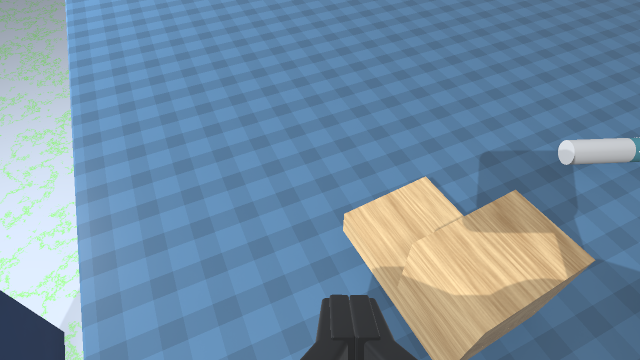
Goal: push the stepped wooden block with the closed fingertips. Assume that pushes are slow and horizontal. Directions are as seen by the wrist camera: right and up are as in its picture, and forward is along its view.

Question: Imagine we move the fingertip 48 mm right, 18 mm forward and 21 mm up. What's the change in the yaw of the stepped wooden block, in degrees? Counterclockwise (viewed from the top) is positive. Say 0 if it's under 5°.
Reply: 0

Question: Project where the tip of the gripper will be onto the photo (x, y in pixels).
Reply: (458, 253)

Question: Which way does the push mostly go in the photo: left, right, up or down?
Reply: right

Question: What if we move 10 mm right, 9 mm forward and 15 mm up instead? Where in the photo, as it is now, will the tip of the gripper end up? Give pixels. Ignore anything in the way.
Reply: (370, 271)

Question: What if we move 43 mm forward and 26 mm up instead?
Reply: (342, 232)

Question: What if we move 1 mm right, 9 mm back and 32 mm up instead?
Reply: (352, 238)

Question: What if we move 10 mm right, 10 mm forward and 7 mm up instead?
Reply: (372, 291)
